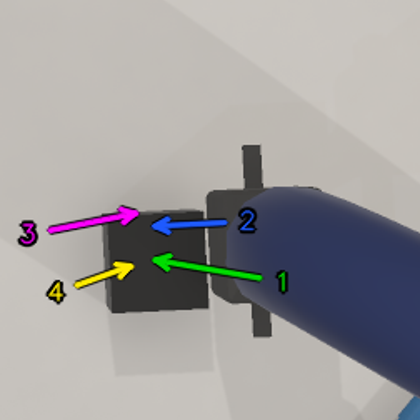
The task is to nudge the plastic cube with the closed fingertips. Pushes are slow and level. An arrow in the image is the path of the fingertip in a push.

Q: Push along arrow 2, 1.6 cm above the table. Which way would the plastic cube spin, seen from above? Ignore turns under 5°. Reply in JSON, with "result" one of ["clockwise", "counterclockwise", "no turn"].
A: {"result": "counterclockwise"}
